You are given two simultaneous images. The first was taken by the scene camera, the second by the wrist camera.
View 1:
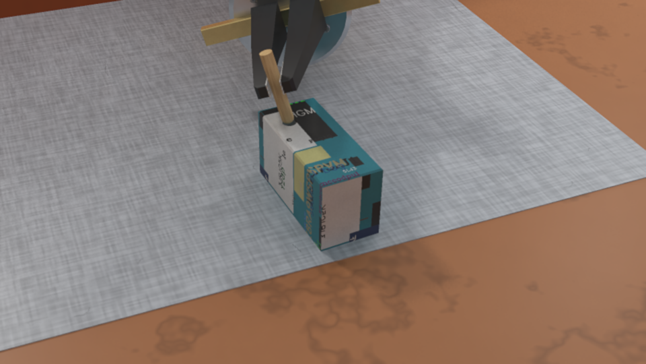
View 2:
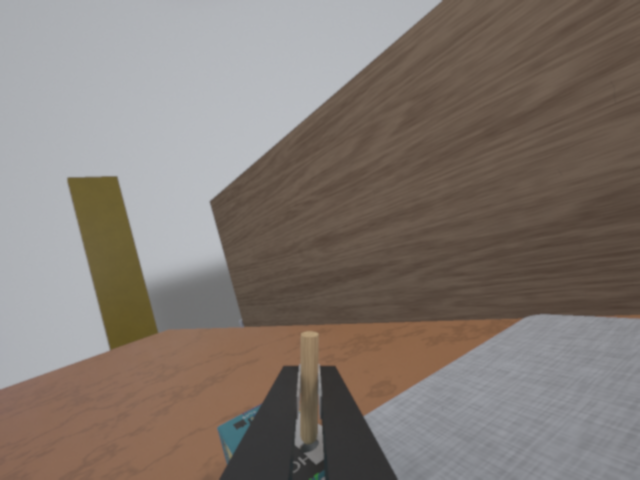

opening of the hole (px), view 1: (289, 122)
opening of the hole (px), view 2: (309, 445)
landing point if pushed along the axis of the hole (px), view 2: (309, 443)
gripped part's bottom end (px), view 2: (308, 442)

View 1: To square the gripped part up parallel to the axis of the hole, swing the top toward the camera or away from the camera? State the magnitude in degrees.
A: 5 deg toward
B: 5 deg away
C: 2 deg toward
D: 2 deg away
A

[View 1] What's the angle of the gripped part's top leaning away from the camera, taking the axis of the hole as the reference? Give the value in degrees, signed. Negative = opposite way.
5

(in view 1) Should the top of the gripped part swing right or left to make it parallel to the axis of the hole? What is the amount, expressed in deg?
16 deg right

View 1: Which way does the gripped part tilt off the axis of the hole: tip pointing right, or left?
right
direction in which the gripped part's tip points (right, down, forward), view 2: [-0.01, 1.00, 0.01]
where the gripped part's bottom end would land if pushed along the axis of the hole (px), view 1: (289, 123)
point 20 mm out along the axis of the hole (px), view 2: (293, 388)
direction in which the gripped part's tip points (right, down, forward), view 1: [0.26, 0.82, 0.51]

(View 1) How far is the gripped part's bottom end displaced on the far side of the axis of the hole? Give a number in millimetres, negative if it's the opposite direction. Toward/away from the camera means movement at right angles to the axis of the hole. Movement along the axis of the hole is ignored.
-1
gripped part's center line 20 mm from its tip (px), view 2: (309, 385)
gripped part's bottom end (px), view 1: (289, 122)
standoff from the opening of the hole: 0 mm
